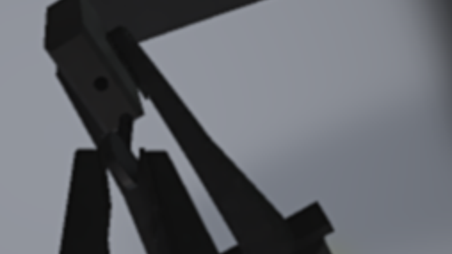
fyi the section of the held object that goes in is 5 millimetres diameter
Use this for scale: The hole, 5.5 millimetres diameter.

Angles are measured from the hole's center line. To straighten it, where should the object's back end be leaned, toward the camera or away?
It should be leaned away from the camera.

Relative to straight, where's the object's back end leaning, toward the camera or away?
It's leaning toward the camera.

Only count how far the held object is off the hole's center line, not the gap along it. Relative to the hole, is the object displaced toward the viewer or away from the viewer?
Away from the viewer

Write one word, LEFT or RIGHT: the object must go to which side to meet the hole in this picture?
LEFT

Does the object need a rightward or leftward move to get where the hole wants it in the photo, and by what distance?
Leftward, 6.0 mm

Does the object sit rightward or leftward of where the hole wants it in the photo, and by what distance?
Rightward, 6.0 mm

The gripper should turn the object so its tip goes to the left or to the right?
So the tip goes to the left.

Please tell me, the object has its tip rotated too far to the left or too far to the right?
Too far to the right.
